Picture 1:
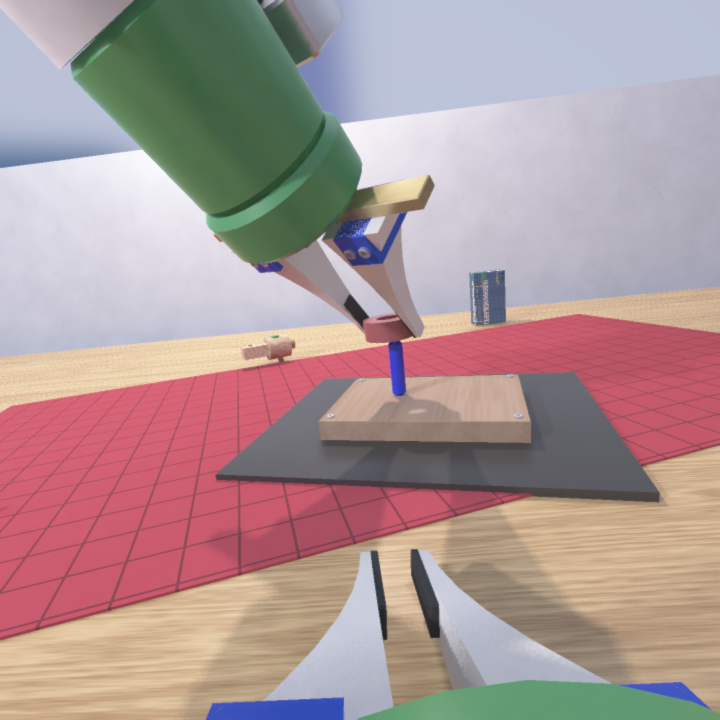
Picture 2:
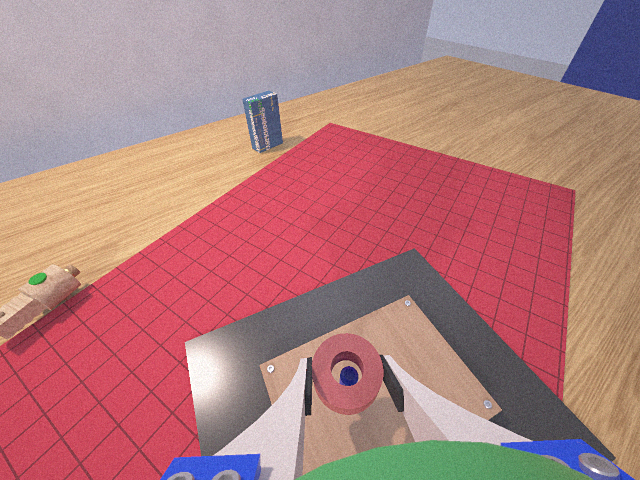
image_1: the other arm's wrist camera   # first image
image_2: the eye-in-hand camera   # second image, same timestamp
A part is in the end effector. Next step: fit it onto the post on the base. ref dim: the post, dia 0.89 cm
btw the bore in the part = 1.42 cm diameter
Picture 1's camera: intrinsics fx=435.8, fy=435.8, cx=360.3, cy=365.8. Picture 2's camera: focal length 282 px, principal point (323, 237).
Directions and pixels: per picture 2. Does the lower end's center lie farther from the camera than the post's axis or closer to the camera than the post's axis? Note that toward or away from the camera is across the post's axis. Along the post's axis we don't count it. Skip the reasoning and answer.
Closer

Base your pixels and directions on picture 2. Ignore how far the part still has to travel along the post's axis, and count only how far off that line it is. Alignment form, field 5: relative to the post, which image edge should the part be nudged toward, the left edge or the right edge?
Right edge

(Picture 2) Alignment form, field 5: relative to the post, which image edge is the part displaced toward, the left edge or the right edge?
Left edge

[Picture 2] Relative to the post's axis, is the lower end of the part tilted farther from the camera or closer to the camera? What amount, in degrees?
3° farther

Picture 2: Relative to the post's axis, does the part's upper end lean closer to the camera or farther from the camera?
Closer
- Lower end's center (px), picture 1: (390, 336)
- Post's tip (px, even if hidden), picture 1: (394, 340)
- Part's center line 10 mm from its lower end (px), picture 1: (388, 320)
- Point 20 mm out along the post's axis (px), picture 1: (392, 307)
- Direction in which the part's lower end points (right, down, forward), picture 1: [0.16, 0.95, 0.26]
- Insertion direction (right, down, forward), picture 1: [0.10, 0.96, 0.25]
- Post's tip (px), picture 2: (349, 374)
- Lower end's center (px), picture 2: (346, 376)
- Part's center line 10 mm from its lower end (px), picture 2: (347, 369)
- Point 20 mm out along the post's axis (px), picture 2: (352, 357)
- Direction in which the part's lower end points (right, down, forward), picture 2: [0.04, 0.67, 0.74]
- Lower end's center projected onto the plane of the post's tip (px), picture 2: (346, 378)
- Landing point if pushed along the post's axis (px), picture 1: (391, 341)

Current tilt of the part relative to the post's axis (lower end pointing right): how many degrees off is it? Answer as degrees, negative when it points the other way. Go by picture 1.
3

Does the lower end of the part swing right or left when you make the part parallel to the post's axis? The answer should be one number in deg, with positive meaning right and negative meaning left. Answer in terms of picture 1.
-3
